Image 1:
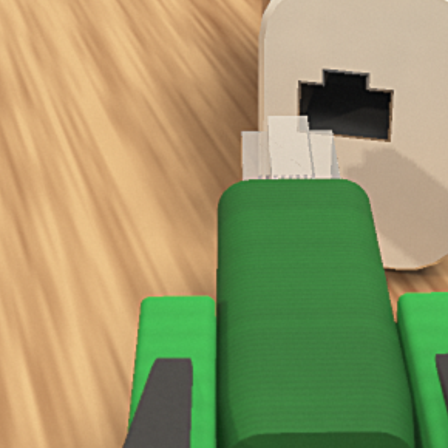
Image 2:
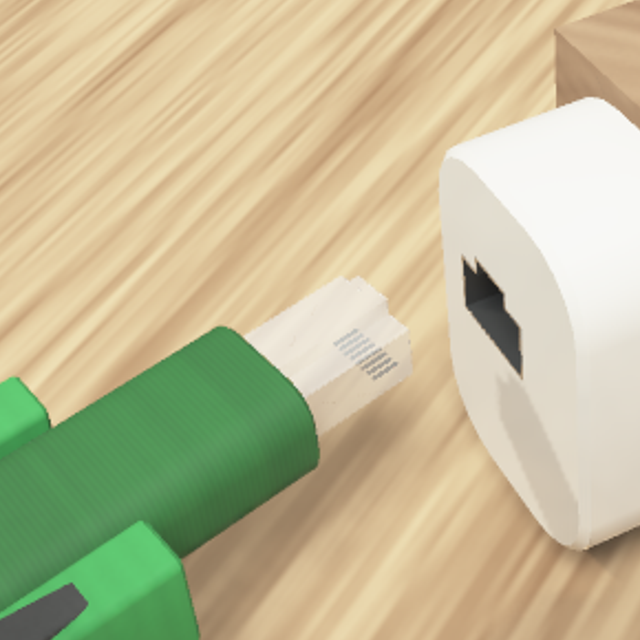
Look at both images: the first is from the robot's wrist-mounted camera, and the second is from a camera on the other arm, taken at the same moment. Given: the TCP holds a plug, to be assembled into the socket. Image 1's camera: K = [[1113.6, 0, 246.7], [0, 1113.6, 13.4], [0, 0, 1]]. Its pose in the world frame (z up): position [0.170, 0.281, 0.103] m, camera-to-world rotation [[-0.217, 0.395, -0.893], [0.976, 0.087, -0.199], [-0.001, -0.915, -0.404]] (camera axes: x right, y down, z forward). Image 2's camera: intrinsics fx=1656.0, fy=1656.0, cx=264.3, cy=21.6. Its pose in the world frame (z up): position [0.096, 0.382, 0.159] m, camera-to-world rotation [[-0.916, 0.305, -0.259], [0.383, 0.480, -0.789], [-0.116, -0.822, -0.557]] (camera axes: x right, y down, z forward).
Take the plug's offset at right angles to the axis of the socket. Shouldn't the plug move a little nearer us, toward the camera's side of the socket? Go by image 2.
Yes
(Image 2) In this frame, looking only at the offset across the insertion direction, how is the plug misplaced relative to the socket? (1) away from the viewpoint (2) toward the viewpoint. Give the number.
1
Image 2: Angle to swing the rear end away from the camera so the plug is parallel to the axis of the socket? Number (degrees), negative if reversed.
9
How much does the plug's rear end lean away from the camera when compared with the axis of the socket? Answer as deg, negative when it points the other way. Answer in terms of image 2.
-9
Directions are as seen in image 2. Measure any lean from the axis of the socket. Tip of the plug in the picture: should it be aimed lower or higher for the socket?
lower
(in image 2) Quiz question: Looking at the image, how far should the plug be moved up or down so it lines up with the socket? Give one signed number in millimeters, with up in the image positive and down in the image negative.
-3.9 mm
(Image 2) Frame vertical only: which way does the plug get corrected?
Toward the bottom
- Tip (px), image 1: [286, 151]
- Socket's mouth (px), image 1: [344, 111]
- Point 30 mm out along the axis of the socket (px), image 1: [307, 236]
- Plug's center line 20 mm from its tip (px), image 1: [295, 244]
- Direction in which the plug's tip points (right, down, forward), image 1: [-0.02, -0.42, 0.91]
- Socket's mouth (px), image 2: [492, 316]
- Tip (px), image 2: [378, 322]
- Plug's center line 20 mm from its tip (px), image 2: [232, 417]
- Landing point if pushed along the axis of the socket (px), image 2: [466, 288]
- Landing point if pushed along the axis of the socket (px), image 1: [301, 111]
